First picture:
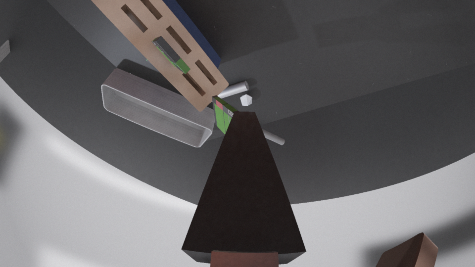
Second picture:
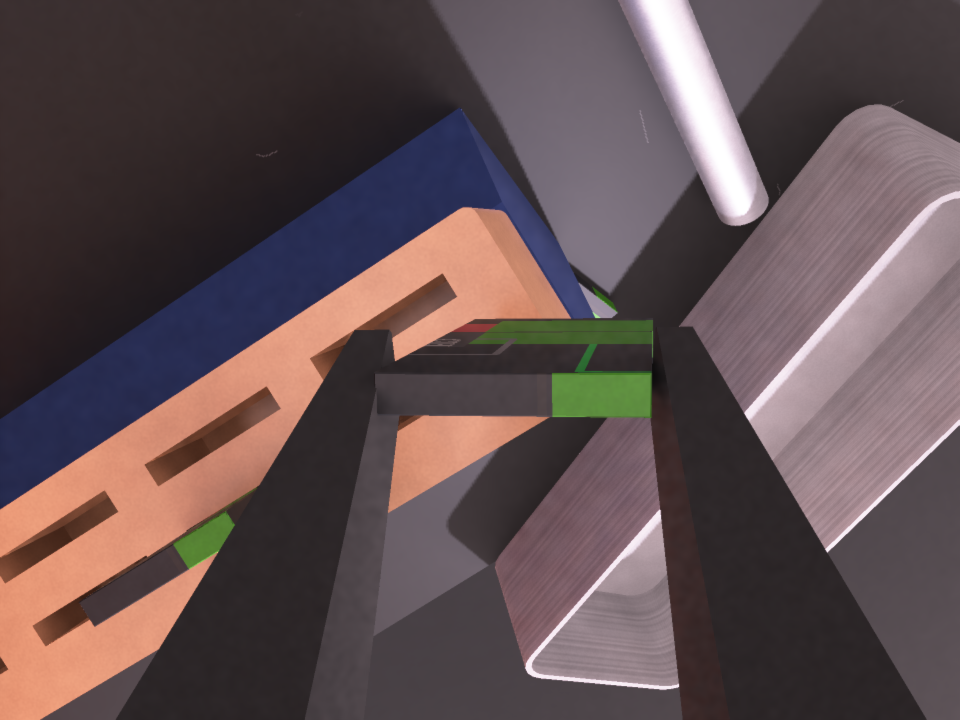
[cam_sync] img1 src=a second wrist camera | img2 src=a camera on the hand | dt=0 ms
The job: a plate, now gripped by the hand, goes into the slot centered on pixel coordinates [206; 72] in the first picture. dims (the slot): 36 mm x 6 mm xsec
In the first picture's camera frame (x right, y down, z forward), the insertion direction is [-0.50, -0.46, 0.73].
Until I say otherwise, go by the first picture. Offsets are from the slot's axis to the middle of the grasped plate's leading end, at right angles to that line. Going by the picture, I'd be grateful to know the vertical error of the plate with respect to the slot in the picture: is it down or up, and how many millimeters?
Down, 41 mm
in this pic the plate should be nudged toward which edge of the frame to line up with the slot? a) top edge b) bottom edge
a
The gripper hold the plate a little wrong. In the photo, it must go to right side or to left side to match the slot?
Left side
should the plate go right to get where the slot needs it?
no
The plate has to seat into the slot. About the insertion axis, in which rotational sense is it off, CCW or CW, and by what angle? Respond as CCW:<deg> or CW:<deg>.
CW:31.2
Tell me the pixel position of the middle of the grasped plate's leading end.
(215, 110)
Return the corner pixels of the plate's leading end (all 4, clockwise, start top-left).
(211, 96), (216, 95), (219, 123), (215, 124)
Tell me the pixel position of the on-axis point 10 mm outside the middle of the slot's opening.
(209, 74)
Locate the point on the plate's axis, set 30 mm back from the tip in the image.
(227, 121)
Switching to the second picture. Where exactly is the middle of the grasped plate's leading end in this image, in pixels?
(563, 332)
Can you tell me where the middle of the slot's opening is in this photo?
(382, 328)
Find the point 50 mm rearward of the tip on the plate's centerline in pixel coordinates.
(535, 364)
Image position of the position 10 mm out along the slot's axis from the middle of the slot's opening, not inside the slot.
(370, 332)
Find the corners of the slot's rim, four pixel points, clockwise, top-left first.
(309, 358), (442, 273), (457, 296), (324, 381)
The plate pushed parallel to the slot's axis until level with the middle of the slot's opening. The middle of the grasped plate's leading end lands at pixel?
(568, 325)
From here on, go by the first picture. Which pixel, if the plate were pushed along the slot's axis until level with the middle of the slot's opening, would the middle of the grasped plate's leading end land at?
(211, 106)
